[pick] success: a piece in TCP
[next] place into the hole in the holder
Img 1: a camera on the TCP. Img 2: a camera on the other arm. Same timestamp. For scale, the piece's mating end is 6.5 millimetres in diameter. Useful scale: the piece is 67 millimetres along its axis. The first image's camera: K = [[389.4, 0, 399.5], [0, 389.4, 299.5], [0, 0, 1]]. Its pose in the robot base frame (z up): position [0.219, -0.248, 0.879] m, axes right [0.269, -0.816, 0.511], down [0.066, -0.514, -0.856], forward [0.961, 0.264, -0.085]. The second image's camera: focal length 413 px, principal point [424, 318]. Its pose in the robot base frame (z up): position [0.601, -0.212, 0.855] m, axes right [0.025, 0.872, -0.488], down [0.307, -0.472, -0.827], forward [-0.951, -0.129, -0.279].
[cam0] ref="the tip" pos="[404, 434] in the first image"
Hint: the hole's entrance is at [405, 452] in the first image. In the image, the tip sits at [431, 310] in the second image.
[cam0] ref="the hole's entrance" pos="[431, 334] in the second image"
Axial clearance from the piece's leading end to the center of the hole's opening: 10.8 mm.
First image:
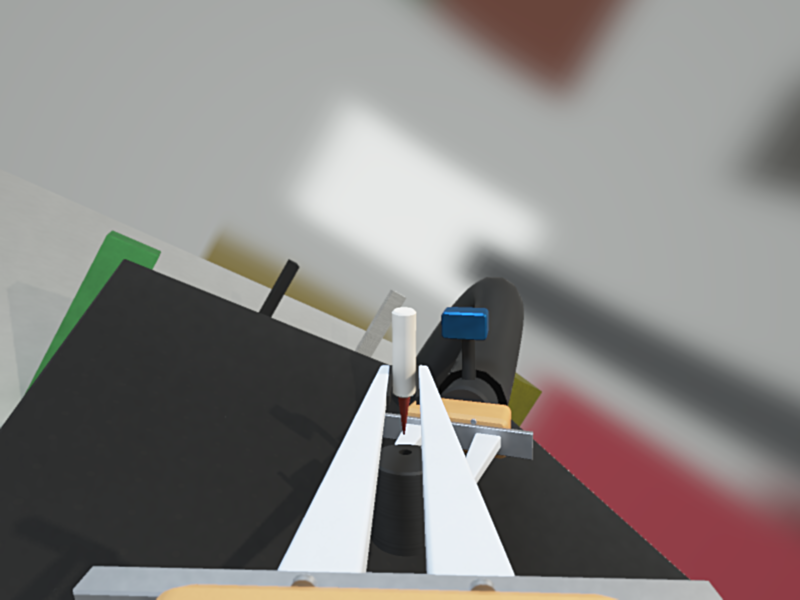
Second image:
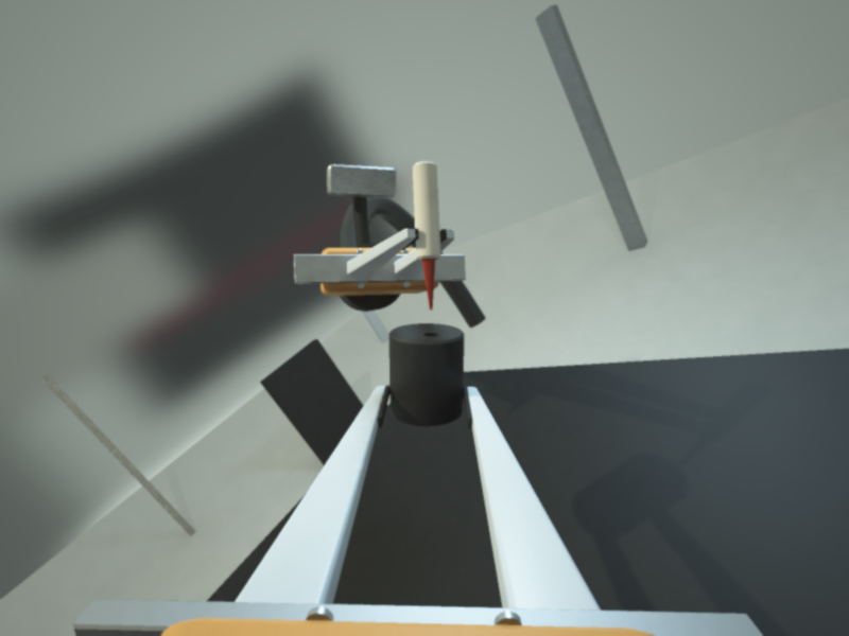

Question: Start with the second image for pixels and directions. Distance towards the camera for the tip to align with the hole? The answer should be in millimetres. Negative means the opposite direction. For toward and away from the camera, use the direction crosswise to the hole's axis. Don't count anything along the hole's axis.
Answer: 3.4

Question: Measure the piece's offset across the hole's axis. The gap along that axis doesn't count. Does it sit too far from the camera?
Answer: Yes.

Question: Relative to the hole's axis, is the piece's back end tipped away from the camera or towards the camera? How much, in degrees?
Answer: 12.7° away

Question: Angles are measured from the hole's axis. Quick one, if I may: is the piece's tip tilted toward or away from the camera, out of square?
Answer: Toward

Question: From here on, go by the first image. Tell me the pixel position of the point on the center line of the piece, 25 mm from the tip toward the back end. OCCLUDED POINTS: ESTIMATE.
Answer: [404, 390]

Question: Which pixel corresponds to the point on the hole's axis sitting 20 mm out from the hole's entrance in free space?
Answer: [406, 414]

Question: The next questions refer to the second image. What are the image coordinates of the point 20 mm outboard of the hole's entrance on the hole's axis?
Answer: [431, 291]

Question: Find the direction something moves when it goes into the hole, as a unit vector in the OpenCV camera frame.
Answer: [0.00, 0.98, 0.22]

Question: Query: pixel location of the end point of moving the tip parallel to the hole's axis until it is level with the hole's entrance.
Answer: [430, 332]

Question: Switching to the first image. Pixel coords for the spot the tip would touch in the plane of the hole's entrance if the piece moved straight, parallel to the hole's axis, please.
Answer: [403, 454]

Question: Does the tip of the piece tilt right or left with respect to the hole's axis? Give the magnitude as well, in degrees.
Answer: 1.0° right

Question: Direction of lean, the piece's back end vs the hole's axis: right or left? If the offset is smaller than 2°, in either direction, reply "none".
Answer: none

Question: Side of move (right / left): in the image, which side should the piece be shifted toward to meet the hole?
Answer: Right
